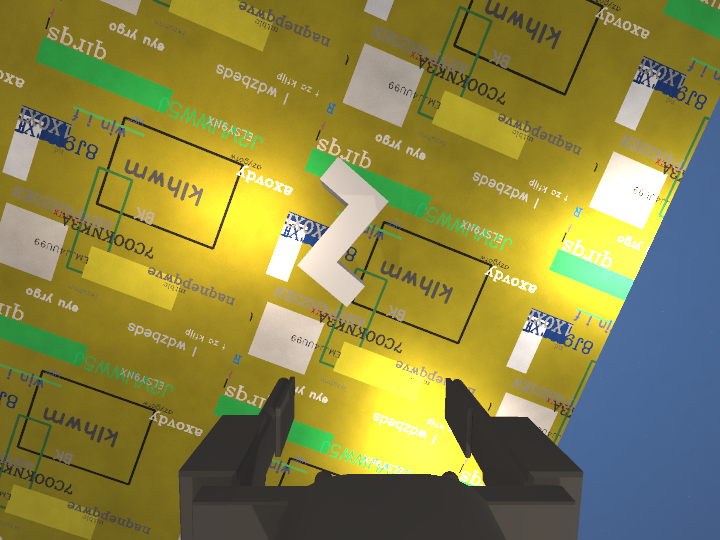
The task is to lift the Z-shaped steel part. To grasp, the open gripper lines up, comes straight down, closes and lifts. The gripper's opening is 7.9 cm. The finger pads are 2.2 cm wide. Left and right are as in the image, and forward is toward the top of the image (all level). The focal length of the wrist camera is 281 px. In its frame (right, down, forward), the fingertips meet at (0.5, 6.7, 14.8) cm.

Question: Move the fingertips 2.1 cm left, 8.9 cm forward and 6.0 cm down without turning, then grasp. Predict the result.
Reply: It's held firmly, and lifts cleanly.

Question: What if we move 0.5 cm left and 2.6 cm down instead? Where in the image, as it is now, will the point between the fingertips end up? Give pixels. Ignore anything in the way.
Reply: (360, 374)

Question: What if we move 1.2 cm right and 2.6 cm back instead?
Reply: (392, 444)
